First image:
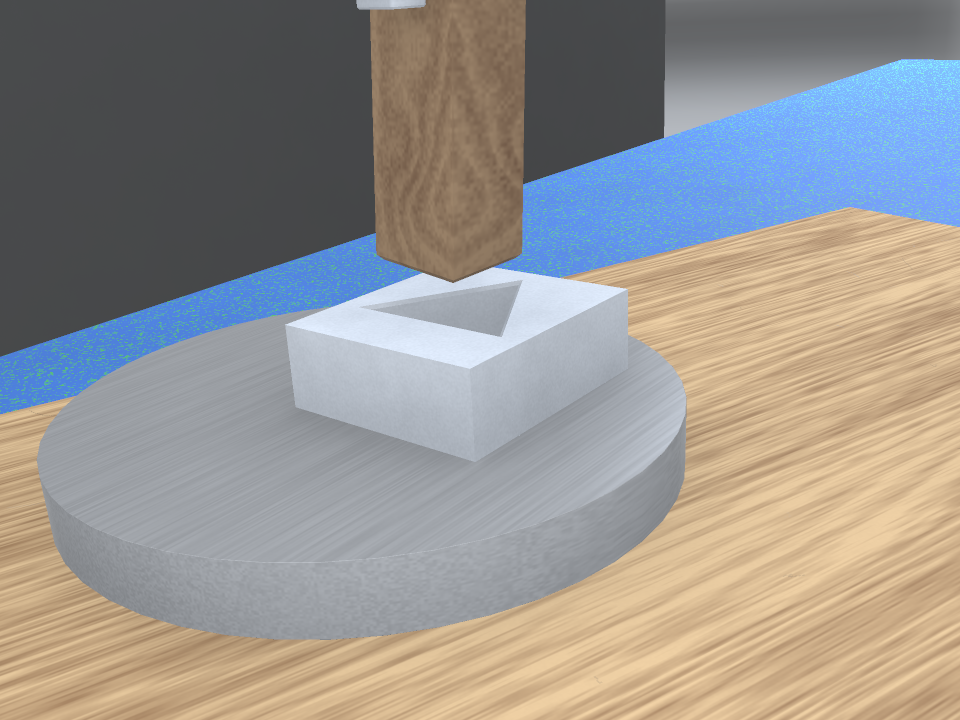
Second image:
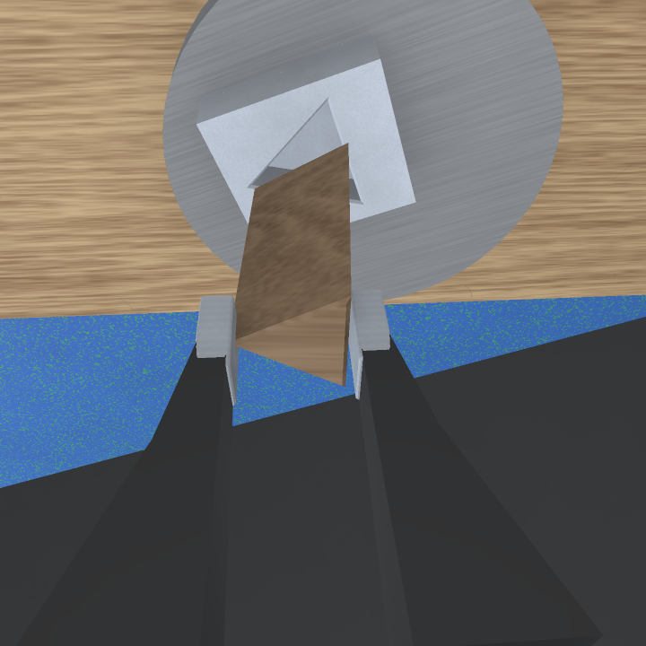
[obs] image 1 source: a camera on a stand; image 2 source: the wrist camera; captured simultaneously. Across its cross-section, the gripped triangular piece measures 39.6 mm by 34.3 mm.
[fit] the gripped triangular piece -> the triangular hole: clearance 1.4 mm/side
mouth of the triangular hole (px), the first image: (460, 306)
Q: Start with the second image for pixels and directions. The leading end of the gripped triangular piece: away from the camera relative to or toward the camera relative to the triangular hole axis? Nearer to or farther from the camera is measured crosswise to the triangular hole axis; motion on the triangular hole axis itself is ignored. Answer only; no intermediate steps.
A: away
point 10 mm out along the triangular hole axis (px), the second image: (315, 180)
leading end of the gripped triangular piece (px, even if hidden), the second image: (315, 188)
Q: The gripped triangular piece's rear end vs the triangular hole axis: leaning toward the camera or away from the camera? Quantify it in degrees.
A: away, 1 degree
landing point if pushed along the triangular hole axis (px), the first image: (453, 303)
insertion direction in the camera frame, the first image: [0.05, 0.93, 0.35]
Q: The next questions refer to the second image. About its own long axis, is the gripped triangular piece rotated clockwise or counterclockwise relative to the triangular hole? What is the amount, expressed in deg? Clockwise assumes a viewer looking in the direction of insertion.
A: clockwise, 18 degrees
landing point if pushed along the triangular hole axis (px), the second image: (314, 173)
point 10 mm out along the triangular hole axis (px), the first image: (458, 269)
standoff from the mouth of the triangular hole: 10.3 mm
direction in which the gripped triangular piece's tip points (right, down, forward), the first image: [0.00, 0.96, 0.28]
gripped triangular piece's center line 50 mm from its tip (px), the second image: (311, 279)
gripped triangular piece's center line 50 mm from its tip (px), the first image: (449, 67)
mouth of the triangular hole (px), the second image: (313, 165)
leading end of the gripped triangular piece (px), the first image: (450, 266)
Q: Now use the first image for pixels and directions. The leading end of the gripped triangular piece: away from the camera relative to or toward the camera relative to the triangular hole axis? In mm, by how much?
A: away, 2.7 mm
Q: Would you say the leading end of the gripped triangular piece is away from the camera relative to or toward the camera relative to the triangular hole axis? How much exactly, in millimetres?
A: away, 2.7 mm
